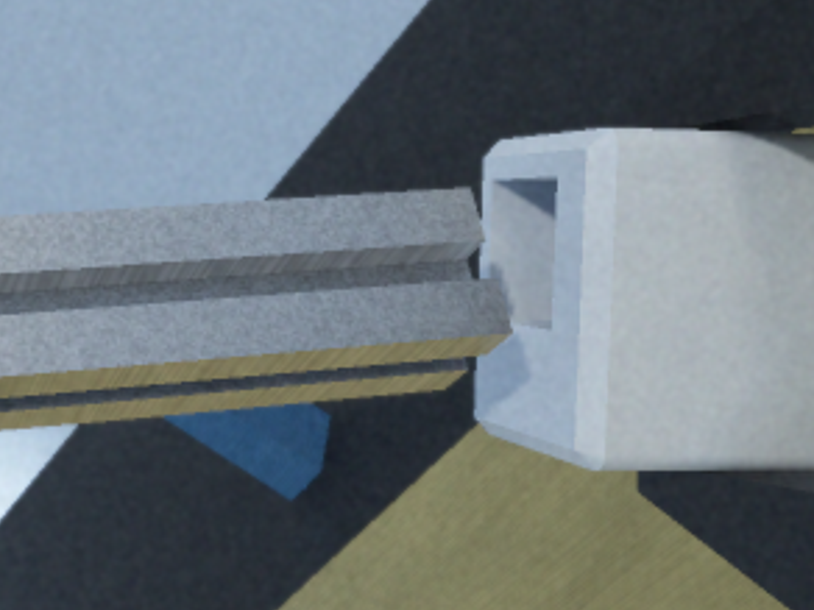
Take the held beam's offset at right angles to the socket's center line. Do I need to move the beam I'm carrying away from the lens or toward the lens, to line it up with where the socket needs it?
I need to move it away from the lens.
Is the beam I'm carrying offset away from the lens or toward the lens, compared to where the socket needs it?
It's offset toward the lens.
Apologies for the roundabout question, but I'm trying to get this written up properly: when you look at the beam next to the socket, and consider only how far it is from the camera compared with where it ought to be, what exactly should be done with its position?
Move it farther from the camera
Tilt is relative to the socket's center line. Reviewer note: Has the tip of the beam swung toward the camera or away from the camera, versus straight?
The tip has swung 6° away from the camera.
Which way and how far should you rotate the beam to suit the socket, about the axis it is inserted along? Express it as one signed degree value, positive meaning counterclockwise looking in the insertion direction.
-27°
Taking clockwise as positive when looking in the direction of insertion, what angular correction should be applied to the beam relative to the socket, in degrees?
27°
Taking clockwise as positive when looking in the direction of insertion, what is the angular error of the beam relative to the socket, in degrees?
-27°
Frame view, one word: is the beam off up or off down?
down
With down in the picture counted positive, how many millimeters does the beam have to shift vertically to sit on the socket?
-4.2 mm
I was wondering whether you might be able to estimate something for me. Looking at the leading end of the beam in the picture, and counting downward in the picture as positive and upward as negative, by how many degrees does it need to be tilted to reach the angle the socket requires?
+5°
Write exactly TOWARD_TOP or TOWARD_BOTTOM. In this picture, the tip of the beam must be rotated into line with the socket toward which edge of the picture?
TOWARD_BOTTOM
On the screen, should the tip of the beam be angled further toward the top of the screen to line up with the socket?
No
